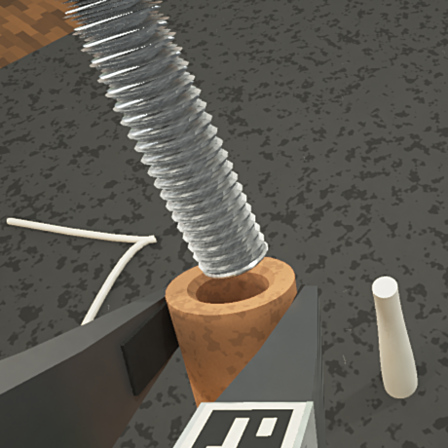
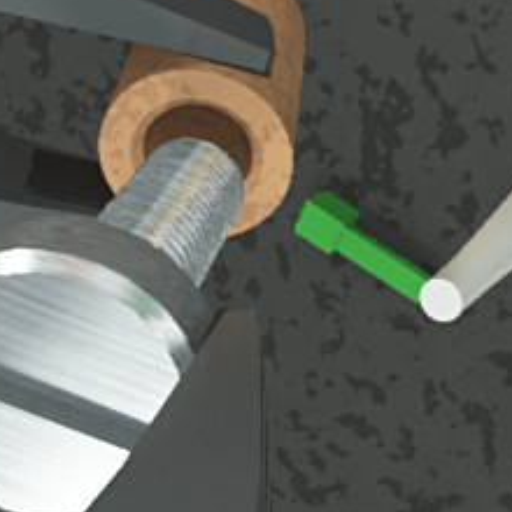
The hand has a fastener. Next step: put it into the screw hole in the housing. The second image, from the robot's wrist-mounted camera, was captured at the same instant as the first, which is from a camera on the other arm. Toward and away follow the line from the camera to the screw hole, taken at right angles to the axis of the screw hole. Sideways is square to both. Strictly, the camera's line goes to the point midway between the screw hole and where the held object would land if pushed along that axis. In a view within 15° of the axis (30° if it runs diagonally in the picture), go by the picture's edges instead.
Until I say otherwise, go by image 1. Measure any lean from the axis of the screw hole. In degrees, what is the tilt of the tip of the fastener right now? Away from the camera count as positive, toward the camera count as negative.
+4°
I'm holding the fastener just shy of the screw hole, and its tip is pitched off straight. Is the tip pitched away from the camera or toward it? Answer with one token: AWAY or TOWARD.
AWAY
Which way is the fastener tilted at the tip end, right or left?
Right
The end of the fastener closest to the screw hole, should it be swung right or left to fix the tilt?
It should be swung left.
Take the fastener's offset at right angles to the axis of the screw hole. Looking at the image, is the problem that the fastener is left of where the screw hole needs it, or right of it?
It's right of it.
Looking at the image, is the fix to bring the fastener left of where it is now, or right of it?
The fix is to bring it left.
